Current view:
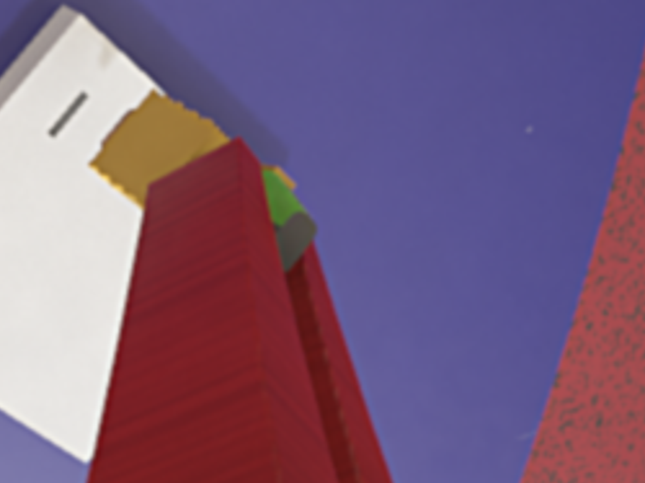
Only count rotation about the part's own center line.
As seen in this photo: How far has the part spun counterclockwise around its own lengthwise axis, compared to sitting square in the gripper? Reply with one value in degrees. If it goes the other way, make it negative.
6
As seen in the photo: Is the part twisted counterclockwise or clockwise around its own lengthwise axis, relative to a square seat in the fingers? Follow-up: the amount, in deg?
counterclockwise, 6 degrees
